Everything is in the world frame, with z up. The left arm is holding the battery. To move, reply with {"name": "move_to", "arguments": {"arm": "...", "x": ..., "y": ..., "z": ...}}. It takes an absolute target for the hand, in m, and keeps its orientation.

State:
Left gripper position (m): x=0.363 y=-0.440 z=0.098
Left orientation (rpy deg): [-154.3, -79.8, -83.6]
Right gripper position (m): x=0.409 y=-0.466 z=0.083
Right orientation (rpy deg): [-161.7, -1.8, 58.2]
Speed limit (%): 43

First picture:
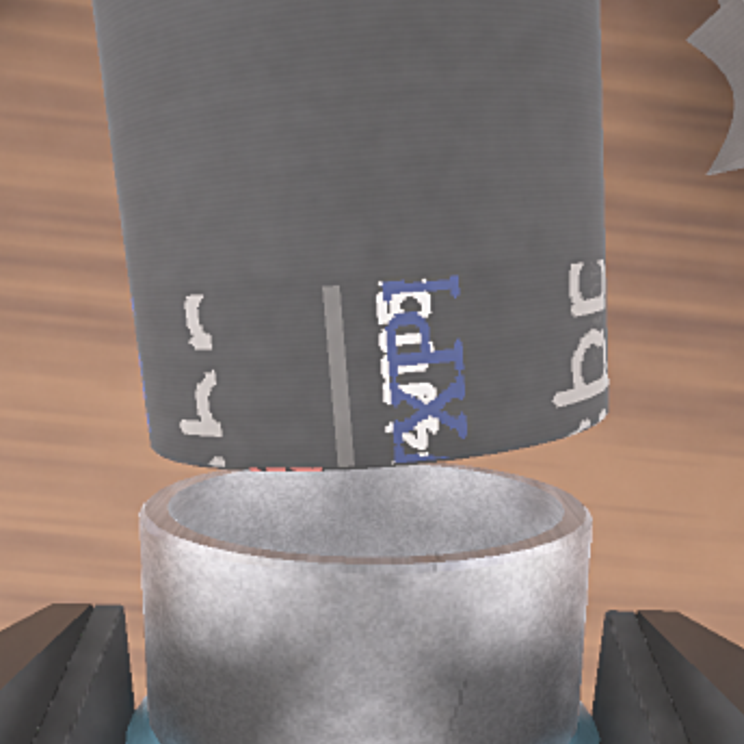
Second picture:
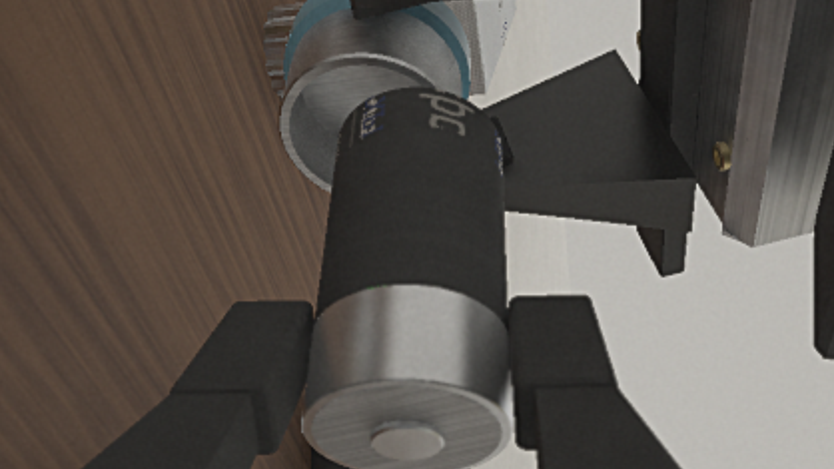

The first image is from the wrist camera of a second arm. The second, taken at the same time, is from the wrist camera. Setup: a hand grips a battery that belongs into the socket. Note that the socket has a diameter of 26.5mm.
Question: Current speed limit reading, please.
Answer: 43%

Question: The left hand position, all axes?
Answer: x=0.363 y=-0.440 z=0.098

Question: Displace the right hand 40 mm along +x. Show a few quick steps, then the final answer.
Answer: Now at x=0.409 y=-0.466 z=0.083
Move by x=0.040 y=0.000 z=0.000
x: 0.409 + 0.040 = 0.449
y: -0.466 + 0.000 = -0.466
z: 0.083 + 0.000 = 0.083
Answer: {"name": "move_to", "arguments": {"arm": "right", "x": 0.449, "y": -0.466, "z": 0.083}}
